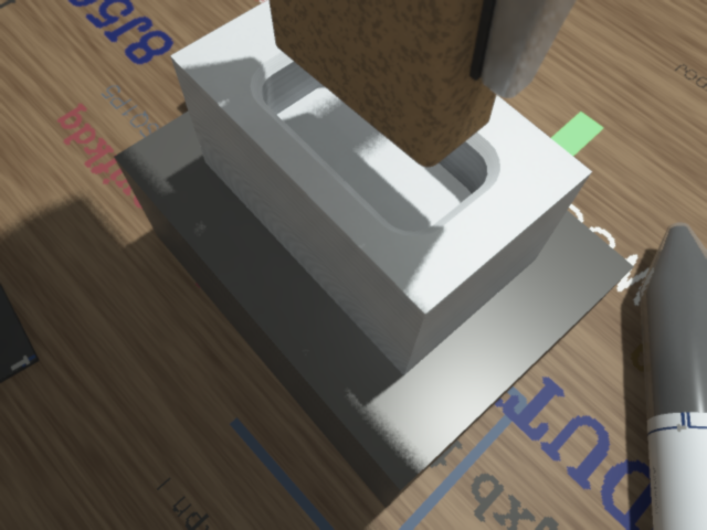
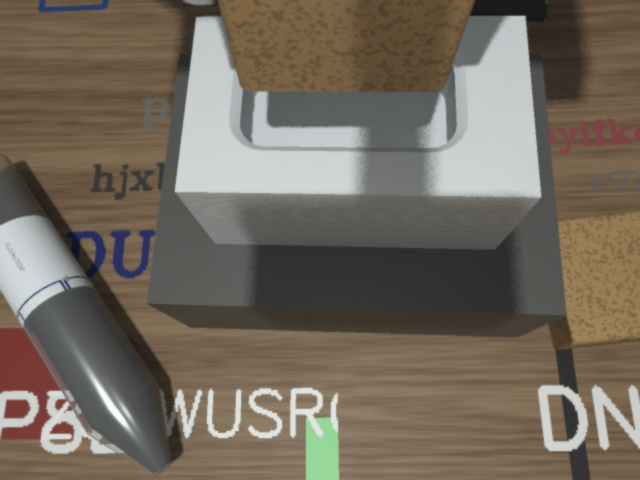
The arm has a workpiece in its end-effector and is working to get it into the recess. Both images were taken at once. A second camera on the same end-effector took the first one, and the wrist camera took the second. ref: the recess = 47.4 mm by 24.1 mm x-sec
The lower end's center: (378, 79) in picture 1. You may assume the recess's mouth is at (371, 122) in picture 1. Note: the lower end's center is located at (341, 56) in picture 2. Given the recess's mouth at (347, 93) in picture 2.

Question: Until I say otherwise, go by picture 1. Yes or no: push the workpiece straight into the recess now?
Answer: Yes. It's lined up and straight, so slide it straight in.
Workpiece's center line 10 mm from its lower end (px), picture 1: (380, 34)
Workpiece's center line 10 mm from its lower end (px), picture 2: (343, 21)
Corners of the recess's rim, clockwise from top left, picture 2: (244, 46), (455, 46), (459, 144), (235, 141)
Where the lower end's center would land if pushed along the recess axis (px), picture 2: (342, 92)
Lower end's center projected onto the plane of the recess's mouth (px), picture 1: (374, 126)
